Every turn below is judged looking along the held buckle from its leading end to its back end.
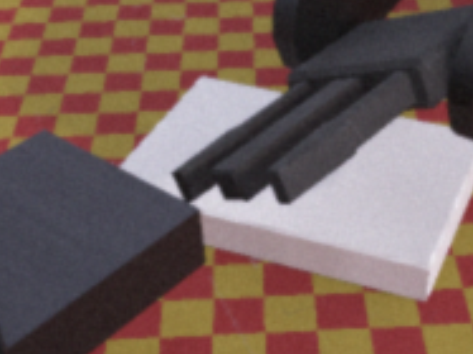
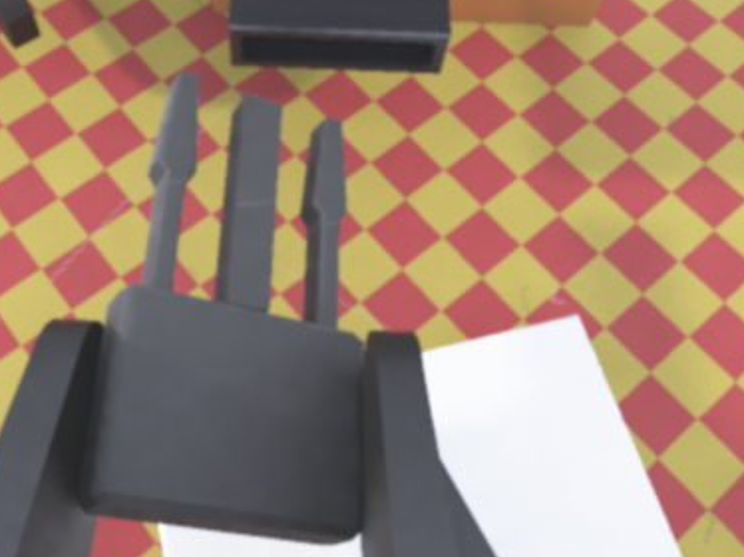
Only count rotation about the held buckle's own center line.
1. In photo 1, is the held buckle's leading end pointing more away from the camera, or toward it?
toward
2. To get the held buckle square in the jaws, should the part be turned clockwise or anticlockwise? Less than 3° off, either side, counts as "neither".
clockwise
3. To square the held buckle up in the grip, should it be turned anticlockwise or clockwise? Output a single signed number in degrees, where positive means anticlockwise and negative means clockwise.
-25
